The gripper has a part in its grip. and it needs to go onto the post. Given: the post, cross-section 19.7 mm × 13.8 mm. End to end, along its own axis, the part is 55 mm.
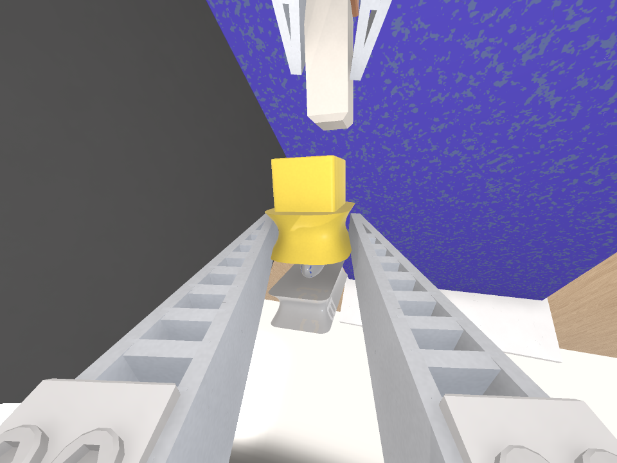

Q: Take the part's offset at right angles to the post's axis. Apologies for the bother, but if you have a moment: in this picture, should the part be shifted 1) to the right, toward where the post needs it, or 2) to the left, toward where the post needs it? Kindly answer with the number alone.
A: 1
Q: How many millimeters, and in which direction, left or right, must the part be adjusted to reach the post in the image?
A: 8 mm, right
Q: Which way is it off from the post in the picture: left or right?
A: Left
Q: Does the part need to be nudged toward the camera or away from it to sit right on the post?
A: Away from it
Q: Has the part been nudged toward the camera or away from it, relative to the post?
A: Toward it
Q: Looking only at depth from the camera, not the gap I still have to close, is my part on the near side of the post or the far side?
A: It's on the near side.
